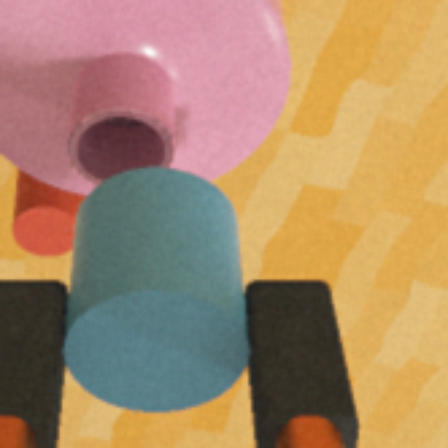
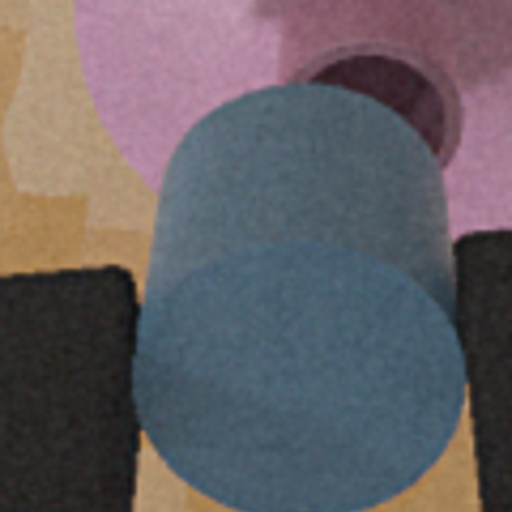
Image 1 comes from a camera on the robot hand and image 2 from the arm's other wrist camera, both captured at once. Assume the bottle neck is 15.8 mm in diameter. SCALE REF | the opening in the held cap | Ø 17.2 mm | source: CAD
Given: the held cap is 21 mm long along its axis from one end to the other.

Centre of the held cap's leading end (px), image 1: (156, 227)
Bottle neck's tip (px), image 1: (121, 151)
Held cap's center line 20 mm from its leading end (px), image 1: (156, 350)
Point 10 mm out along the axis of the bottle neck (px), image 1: (118, 200)
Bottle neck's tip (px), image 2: (368, 124)
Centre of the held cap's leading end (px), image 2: (302, 209)
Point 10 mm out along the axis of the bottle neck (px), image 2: (371, 190)
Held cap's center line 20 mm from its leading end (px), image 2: (299, 379)
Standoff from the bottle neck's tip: 14 mm
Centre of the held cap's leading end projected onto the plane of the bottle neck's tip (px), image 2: (304, 116)
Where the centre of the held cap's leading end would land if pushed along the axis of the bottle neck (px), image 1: (156, 158)

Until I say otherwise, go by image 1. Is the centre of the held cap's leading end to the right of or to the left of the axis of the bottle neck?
Right

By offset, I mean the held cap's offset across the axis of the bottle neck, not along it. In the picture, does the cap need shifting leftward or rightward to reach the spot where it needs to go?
It needs shifting leftward.

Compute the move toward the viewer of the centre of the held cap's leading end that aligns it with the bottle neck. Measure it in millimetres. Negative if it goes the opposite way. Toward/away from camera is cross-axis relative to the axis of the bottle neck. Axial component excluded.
1

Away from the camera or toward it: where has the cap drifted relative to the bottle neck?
Away from it

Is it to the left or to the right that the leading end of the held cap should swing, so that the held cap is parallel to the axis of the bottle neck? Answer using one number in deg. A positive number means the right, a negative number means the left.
0
